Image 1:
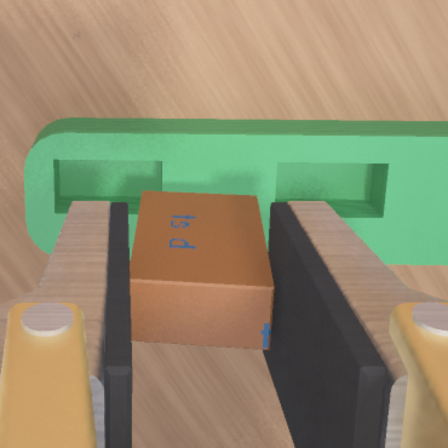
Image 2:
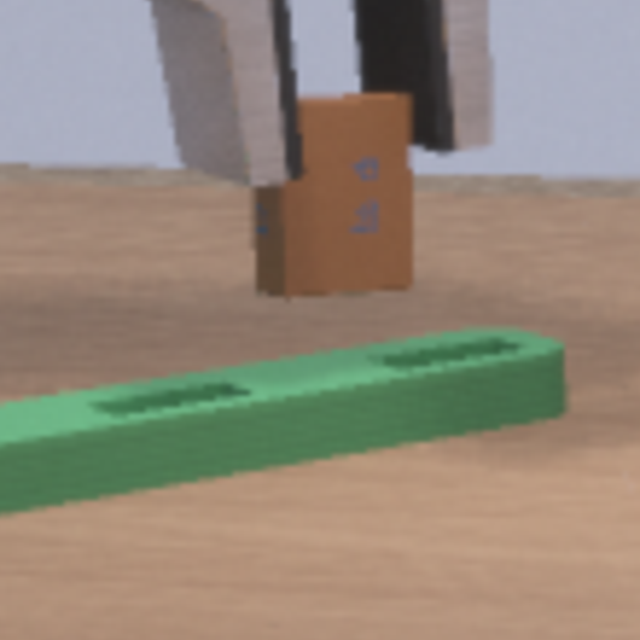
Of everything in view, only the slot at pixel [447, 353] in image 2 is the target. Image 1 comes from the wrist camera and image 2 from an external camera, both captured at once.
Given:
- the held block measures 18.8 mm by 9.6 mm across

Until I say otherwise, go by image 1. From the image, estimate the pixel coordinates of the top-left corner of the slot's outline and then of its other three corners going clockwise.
(53, 159), (162, 160), (161, 214), (54, 213)
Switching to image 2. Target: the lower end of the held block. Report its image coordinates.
(335, 291)
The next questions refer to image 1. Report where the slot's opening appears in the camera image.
(107, 187)
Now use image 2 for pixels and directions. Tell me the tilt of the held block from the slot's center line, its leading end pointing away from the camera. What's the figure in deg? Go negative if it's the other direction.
-4
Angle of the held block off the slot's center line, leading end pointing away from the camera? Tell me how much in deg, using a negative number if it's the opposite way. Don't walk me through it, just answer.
-4
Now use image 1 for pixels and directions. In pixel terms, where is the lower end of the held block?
(198, 218)
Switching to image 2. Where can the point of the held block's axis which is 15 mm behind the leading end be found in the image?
(332, 181)
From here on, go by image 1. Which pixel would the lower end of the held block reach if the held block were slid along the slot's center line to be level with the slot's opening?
(193, 191)
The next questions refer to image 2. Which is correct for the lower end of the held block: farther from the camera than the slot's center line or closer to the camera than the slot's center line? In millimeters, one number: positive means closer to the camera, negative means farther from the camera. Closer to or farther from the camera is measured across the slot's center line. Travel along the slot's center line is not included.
6.1
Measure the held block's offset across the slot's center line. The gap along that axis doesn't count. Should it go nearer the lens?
No
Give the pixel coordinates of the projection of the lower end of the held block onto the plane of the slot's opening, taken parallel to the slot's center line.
(340, 370)
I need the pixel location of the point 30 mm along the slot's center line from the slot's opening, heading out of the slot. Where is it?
(433, 138)
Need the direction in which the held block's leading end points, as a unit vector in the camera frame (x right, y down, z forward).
[0.01, 1.00, 0.06]
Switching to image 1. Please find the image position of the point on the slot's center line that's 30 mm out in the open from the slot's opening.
(96, 272)
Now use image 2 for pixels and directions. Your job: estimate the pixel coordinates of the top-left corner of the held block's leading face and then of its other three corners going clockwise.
(255, 293), (383, 284), (414, 289), (285, 298)
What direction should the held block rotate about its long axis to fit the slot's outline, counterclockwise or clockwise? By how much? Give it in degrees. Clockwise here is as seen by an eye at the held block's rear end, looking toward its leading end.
0°
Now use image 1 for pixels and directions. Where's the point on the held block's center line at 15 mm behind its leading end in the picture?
(198, 267)
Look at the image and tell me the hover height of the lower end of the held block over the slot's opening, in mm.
10.9
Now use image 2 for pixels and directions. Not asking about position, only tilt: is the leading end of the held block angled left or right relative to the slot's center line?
Left
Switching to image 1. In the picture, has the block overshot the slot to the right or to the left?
It has overshot to the right.
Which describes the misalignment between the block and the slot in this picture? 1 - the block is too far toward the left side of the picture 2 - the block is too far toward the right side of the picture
2
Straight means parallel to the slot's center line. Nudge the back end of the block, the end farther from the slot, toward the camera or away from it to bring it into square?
Toward the camera
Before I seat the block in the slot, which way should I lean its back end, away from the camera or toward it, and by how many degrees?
Toward the camera, by 3 degrees.
